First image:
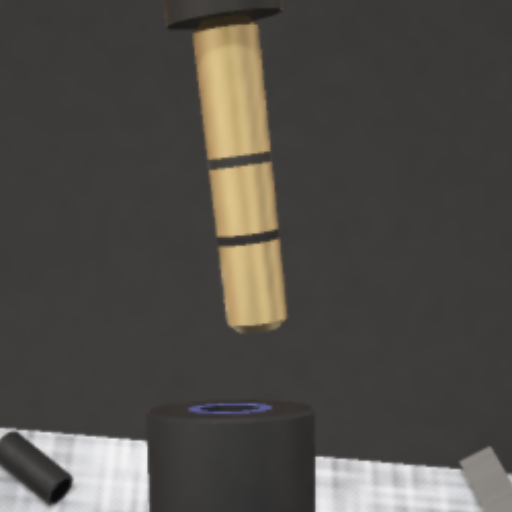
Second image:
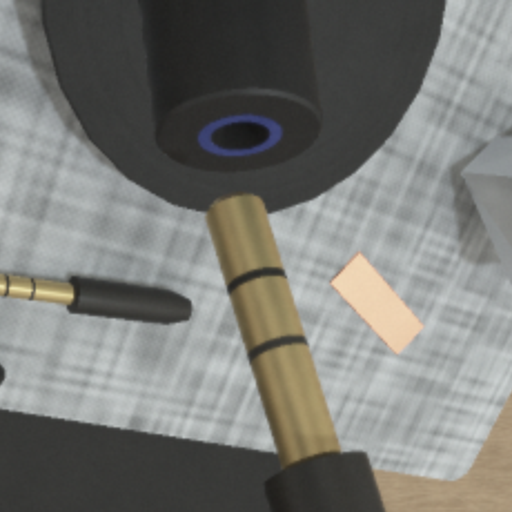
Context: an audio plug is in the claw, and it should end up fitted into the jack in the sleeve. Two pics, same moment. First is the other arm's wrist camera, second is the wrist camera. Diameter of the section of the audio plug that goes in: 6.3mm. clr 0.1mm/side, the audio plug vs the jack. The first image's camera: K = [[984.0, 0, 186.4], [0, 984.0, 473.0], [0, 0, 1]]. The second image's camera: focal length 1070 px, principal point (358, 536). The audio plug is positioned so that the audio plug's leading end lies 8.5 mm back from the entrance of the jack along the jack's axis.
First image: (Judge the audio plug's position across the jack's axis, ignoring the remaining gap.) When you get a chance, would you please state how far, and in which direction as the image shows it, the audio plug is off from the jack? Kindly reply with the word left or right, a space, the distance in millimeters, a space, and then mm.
right 3.1 mm
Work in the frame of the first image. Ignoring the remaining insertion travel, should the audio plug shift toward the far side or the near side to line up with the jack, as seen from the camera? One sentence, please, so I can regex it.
It should shift toward the far side.
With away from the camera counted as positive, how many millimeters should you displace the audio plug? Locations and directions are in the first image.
0.8 mm
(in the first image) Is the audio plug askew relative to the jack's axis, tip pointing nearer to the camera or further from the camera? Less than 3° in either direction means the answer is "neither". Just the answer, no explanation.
Further
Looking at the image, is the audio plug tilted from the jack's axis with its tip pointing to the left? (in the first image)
No
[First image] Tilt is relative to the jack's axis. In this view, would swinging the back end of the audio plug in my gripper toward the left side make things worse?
Yes
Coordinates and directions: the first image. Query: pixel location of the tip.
(258, 328)
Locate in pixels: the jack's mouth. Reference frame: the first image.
(230, 408)
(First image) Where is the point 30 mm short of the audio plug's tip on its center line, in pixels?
(224, 19)
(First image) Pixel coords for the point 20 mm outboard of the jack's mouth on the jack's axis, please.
(226, 217)
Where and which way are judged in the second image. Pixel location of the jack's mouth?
(240, 136)
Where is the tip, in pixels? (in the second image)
(231, 202)
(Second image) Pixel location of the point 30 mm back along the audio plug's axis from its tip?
(315, 470)
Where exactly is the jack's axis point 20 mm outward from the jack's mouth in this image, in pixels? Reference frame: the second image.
(263, 314)
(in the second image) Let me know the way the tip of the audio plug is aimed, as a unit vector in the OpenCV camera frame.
[-0.30, -0.95, 0.12]
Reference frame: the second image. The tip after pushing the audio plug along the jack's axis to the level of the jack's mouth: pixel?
(222, 125)
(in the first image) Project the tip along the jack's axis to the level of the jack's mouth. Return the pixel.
(259, 408)
